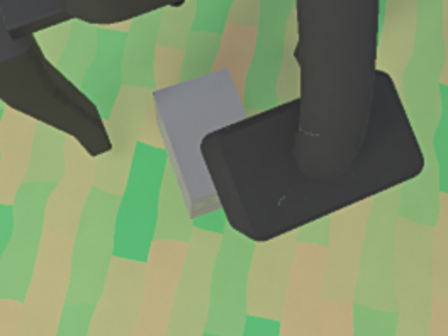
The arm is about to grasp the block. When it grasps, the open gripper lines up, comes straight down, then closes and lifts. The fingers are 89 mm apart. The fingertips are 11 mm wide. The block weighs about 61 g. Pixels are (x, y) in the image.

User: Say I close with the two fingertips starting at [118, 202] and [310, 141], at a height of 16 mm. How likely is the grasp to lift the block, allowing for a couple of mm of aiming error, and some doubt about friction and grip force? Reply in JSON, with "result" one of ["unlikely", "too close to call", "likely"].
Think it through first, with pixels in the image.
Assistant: Way in: clear.
The fingers overlap it by 26 mm from their tips.
Width at the pads: 32 mm
Once gripped, the pads press on it head-on.
Weight: about 61 g
Center of mass: [208, 146], 10 mm horizontally from the middle of where it's gripped
The pads can hold that.
Answer: {"result": "likely"}
